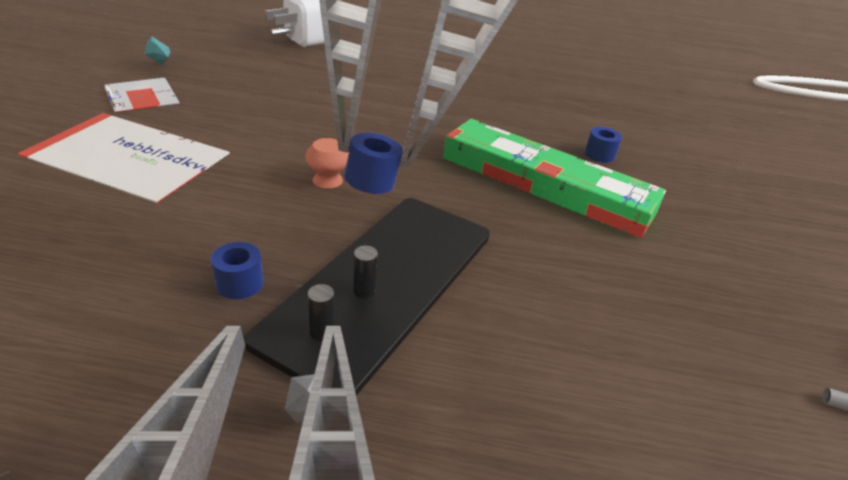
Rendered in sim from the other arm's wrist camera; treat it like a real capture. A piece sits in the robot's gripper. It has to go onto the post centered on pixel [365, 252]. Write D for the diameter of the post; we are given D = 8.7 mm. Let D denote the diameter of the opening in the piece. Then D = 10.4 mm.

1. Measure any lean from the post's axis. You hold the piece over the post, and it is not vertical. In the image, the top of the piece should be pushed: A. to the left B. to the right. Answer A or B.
A
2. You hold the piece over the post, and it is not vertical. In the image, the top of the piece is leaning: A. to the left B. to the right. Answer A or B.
B
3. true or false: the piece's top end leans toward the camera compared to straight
false
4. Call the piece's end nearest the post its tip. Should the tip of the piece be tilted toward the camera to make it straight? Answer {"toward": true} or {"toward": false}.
{"toward": false}
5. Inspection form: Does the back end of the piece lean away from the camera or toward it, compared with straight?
The back end leans 2.7° away from the camera.
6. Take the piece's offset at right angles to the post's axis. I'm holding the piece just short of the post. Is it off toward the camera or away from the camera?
It's off away from the camera.
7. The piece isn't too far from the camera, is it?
Yes, it is.
